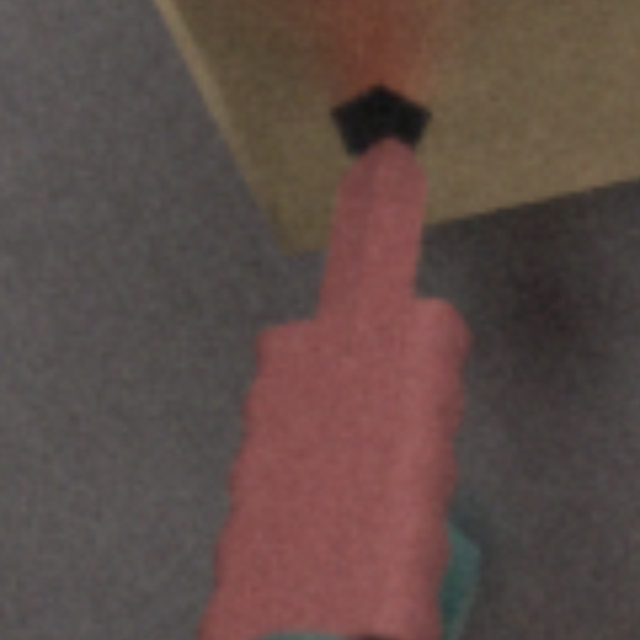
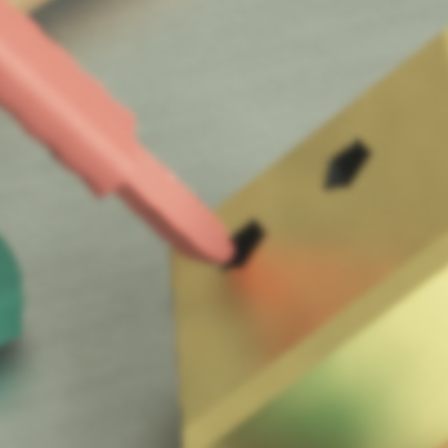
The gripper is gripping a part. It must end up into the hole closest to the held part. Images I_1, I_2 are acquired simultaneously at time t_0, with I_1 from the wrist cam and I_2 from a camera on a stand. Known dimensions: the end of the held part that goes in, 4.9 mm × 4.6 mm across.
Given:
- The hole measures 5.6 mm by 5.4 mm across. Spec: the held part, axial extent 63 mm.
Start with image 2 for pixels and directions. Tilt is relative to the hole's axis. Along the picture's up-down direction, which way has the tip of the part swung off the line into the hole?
Downward
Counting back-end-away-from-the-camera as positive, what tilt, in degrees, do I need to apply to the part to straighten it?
-5 degrees
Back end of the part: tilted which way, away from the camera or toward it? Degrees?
Away from the camera, 5°
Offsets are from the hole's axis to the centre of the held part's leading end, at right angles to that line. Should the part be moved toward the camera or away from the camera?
toward the camera
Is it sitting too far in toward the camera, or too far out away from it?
Too far out away from it
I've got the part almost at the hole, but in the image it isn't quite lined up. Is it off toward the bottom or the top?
bottom
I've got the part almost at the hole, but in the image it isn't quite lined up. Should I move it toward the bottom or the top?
top
